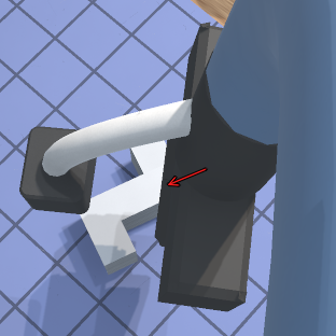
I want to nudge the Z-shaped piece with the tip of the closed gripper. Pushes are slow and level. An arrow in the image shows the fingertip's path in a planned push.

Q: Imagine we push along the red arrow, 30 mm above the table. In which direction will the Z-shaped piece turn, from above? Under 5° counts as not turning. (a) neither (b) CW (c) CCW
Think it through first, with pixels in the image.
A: The push goes from [205, 169] to [168, 184].
In the image, it goes mostly left.
The center of mass is at [133, 203]. Projected to the push's height, it's at [132, 198].
The push's line passes through the center of mass.
Pushing left, through the center of mass, slides it with almost no turn.
Answer: a
